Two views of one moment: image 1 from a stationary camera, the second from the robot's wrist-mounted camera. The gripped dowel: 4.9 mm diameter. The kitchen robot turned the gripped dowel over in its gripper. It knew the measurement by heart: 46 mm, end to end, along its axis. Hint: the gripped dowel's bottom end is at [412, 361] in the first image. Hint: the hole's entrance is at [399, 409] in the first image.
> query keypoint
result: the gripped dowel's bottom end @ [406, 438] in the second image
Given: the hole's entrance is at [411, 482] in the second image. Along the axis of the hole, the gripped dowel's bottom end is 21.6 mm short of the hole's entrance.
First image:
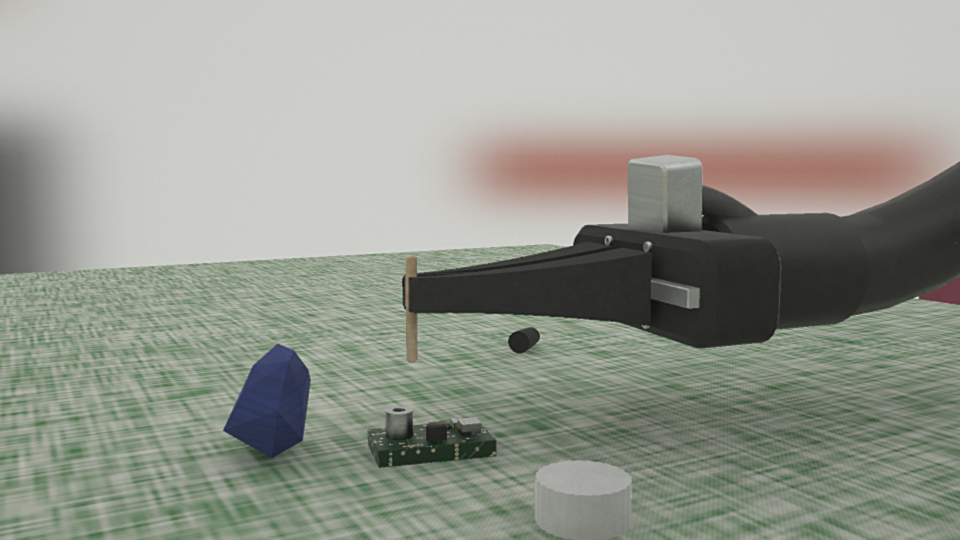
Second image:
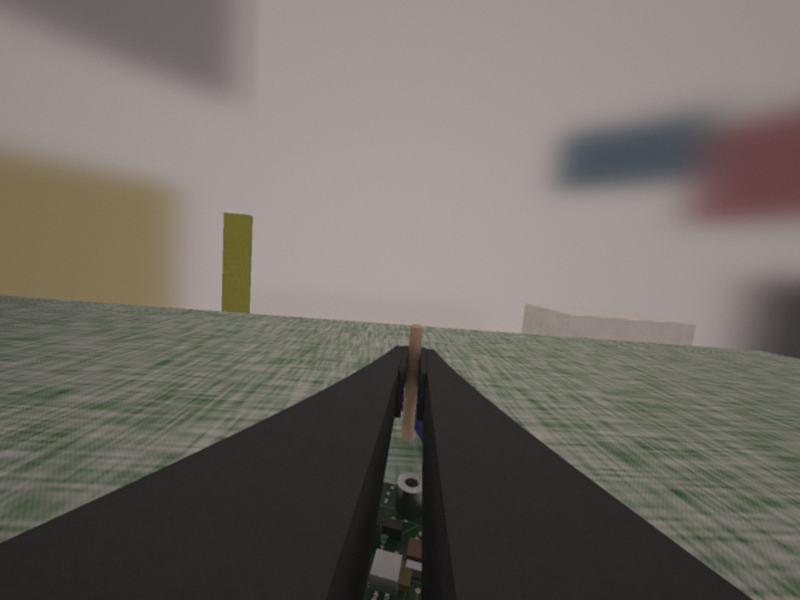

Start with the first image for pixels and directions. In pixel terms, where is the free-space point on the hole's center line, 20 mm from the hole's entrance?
[398, 364]

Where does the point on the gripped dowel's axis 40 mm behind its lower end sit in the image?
[411, 268]

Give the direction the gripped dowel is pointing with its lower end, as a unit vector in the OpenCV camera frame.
[0.00, 0.99, 0.13]

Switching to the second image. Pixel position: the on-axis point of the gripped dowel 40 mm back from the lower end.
[415, 339]

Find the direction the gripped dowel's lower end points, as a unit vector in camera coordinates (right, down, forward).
[-0.08, 0.99, 0.10]

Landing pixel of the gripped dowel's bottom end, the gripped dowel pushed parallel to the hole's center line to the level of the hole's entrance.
[402, 489]

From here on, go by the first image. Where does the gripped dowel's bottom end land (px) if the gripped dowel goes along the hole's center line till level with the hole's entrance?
[412, 410]

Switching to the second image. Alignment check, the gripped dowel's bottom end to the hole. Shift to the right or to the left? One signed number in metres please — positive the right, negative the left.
0.0036

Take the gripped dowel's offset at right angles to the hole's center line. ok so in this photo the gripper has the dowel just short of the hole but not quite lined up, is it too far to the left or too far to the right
too far to the left

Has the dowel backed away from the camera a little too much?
No

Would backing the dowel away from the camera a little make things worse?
No

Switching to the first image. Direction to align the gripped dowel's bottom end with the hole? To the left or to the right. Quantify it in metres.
left, 0.0059 m
